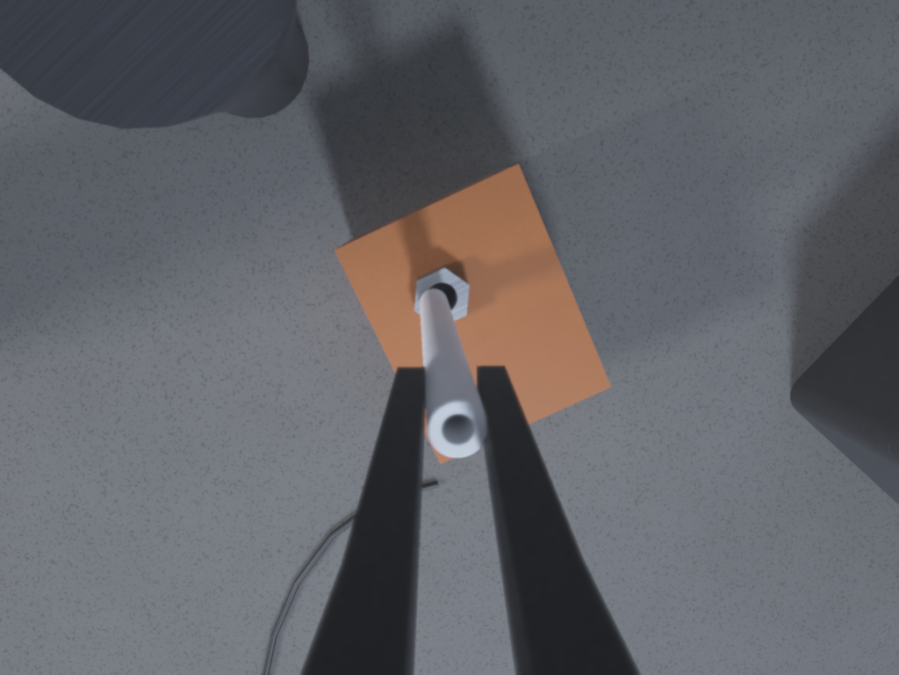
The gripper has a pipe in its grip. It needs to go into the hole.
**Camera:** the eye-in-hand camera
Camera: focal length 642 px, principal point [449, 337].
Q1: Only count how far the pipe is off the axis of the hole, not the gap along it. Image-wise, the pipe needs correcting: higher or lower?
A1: Higher
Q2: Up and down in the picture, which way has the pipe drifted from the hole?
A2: Down
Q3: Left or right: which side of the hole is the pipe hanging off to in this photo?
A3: left
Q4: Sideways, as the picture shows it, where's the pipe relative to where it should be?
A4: Too far left
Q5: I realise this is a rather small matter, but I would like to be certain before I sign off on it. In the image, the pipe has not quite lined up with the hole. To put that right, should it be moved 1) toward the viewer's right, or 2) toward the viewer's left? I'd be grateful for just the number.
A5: 1
